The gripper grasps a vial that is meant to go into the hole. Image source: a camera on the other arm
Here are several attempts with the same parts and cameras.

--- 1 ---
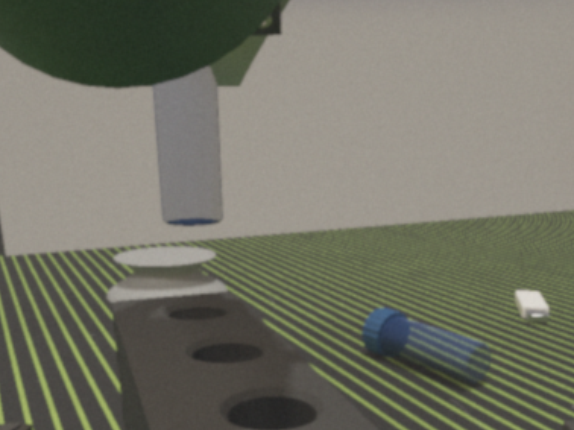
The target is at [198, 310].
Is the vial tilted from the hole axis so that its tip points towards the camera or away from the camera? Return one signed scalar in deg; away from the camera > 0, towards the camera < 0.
0.0
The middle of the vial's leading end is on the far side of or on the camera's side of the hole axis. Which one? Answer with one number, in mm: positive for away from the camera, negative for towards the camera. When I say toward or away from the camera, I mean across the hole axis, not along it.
0.0

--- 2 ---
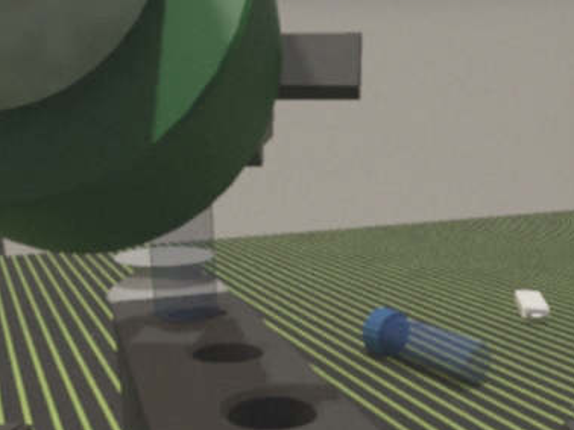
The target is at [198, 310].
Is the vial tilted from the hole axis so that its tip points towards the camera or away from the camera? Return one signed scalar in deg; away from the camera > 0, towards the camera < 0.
1.9
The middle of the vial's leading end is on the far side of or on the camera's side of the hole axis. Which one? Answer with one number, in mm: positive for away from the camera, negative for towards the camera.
-15.3

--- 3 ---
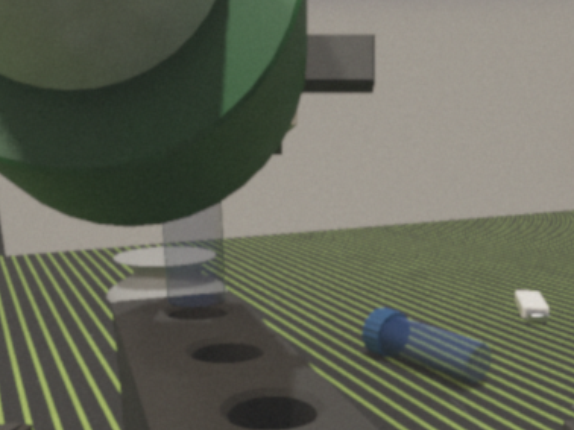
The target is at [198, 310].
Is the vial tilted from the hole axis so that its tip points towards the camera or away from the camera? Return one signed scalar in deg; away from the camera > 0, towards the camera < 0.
0.1
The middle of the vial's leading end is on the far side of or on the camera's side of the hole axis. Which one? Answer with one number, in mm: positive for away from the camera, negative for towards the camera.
-0.1
